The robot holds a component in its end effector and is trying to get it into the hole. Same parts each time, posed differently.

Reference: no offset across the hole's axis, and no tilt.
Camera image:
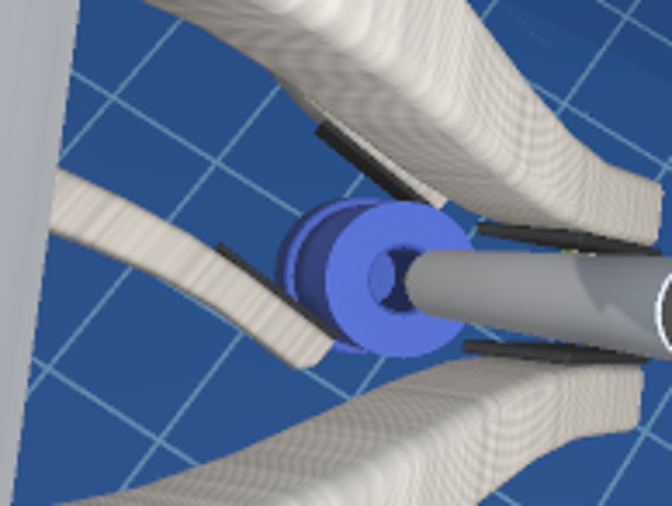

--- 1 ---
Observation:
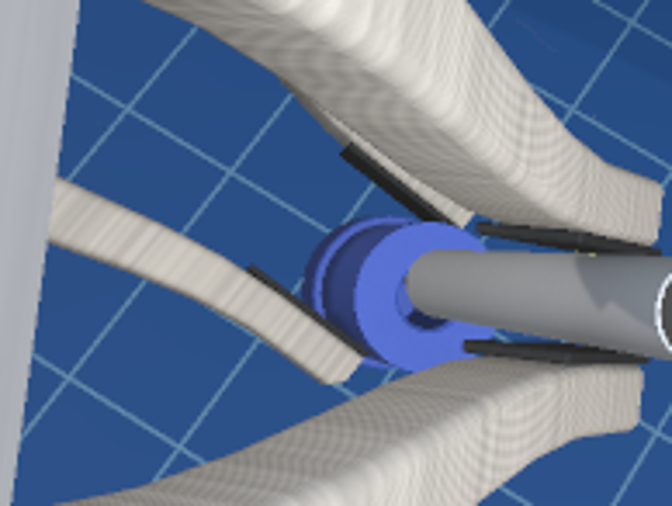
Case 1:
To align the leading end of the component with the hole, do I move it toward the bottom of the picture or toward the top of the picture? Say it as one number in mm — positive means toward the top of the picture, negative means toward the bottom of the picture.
-3
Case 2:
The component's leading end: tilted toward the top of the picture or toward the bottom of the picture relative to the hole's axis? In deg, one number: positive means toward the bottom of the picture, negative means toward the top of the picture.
0
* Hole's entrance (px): [430, 297]
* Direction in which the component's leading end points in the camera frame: [-0.41, 0.02, 0.91]

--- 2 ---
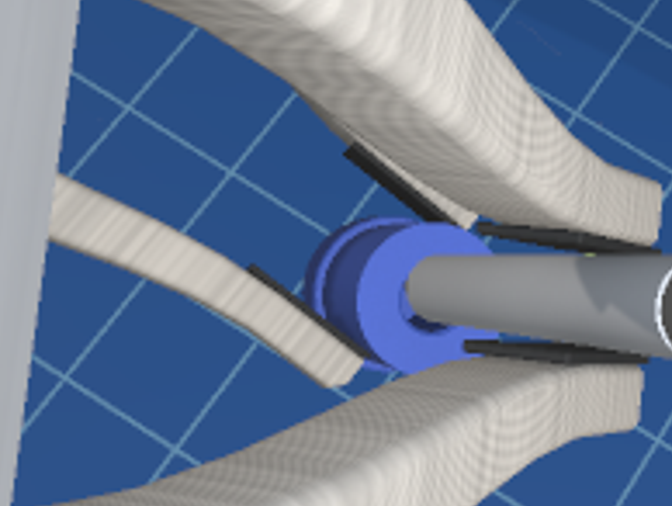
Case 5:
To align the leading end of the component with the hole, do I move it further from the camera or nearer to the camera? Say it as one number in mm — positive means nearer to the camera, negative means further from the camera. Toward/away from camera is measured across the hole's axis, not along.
-6
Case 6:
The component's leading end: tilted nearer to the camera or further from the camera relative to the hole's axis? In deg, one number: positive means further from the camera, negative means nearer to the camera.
0
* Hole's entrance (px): [433, 300]
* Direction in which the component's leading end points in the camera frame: [-0.41, 0.03, 0.91]

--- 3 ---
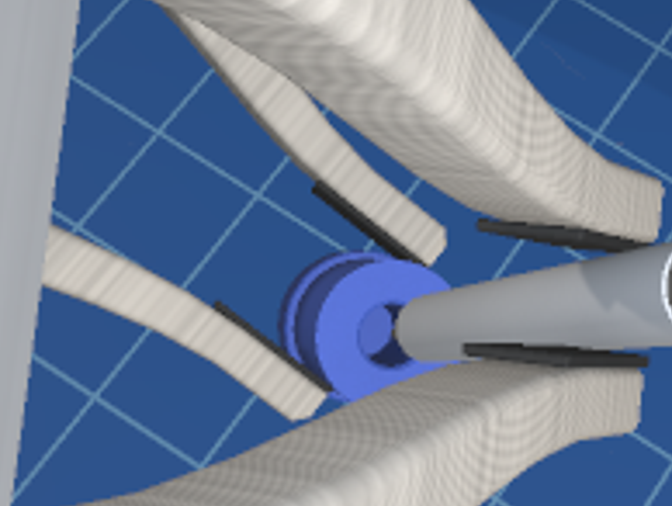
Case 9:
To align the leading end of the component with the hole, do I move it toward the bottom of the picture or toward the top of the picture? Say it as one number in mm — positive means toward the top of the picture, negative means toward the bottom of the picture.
-1
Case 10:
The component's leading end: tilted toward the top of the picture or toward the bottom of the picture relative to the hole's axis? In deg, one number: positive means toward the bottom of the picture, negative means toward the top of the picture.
5
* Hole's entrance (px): [392, 335]
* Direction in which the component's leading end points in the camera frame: [-0.43, 0.12, 0.90]
